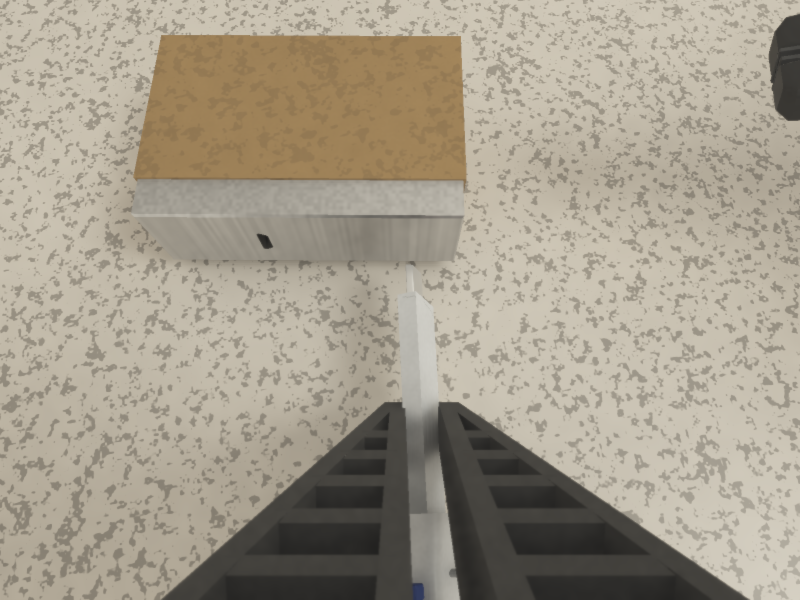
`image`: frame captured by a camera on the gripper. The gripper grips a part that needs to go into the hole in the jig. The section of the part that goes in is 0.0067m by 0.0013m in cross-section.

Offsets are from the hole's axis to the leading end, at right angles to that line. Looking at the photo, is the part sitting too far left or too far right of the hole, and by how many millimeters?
Too far right, 32.6 mm

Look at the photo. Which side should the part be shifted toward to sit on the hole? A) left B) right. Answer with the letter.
A

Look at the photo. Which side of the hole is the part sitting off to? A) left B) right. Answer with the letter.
B

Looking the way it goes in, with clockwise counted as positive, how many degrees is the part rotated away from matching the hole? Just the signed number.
-24

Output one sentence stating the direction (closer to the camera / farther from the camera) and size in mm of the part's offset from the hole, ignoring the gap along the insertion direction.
The part is 5.1 mm closer to the camera.

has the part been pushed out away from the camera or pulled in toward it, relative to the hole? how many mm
pulled in toward the camera, 5.1 mm

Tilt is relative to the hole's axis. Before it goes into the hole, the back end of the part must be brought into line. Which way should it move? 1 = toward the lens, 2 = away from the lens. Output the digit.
2

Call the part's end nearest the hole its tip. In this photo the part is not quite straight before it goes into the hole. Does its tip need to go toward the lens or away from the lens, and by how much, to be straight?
Toward the lens, 2°

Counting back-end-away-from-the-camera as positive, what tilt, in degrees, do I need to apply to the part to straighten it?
2 degrees

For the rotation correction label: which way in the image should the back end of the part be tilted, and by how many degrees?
Left, 2°
